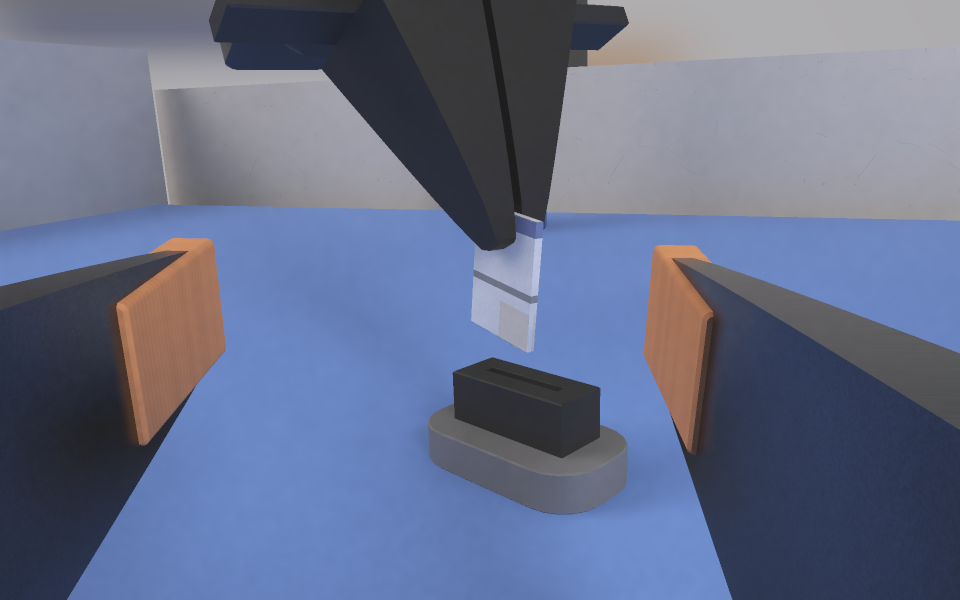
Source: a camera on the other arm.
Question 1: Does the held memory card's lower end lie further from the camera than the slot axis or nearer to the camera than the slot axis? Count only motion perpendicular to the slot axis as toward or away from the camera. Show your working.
Lower end at (500, 335), slot at (523, 378)
Gap along the axis ≈ 12.8 mm
Pushed straight in, it lands at (502, 383)
Its miss has a component of 4.5 px nearer to the camera
Scale that way ≈ 1.37 px/mm
Offset = 4.5 / 1.37 = 3.3 mm
So: nearer
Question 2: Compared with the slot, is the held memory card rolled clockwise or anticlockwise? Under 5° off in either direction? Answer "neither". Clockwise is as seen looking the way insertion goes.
clockwise
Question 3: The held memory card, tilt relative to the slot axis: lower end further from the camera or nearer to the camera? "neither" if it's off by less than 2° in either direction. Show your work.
If it were straight, the held memory card would be seen about 73° from end-on
It's seen about 68° from end-on
Its back end leans 73 - 68 = 5° nearer to the camera, so its lower end points further from the camera
So: further
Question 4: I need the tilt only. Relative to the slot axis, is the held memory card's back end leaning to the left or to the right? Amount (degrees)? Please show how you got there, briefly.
Lower end at (500, 335)
20 mm back along its center line: (505, 259)
If it were straight, that would be at (498, 257)
The difference has a component of 7.1 px to the right
At about 4.09 px/mm, that's 7.1 / 4.09 = 1.7 mm
Its back end leans asin(1.7 / 20) = 5° that way, so its lower end points to the left
So: right, 5°
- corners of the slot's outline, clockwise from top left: (485, 369), (492, 367), (564, 388), (557, 391)
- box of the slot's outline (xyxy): [485, 367, 564, 391]
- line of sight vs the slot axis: 70°
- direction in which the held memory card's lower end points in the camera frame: [-0.05, 0.94, 0.33]
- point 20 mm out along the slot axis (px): (521, 304)
